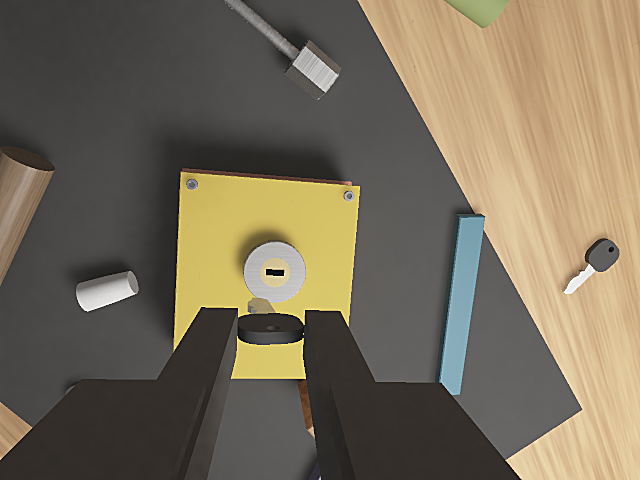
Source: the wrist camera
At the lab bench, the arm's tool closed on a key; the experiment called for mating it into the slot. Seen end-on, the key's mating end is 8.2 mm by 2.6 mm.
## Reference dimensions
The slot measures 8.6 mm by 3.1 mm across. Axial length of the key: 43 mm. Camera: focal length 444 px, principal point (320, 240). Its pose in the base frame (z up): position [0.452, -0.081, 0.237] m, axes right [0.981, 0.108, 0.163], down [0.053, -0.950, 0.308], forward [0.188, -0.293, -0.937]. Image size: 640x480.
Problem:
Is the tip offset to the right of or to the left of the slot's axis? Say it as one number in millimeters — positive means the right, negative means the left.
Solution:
-10.9

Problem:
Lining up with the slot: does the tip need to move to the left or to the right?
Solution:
right

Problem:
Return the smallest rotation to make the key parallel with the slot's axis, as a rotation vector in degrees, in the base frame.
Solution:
[1, -5, 1]

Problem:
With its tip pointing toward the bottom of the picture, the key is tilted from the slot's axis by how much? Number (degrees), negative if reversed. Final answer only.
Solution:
0

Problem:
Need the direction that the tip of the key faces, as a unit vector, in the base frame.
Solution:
[-0.09, -0.20, -0.98]

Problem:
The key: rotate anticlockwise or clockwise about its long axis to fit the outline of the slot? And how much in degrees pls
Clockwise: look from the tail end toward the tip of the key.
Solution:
clockwise, 1°

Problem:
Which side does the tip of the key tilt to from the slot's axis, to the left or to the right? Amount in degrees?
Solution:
left, 5°

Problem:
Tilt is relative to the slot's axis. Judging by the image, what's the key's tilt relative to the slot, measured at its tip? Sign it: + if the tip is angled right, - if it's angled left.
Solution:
-5°

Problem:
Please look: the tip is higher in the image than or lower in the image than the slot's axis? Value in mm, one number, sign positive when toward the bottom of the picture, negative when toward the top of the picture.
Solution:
2.5

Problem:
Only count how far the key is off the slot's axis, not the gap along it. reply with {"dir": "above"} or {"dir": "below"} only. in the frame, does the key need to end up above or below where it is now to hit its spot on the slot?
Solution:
{"dir": "above"}
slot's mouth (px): (275, 272)
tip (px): (255, 301)
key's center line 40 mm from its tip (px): (273, 334)
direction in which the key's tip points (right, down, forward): [-0.27, -0.11, 0.96]
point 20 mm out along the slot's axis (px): (278, 281)

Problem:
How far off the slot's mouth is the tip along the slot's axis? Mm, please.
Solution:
Can't tell exactly when looking along the axis: probably 29 to 51 mm. A side view would settle it.
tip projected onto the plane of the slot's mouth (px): (251, 278)
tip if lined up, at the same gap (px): (284, 293)
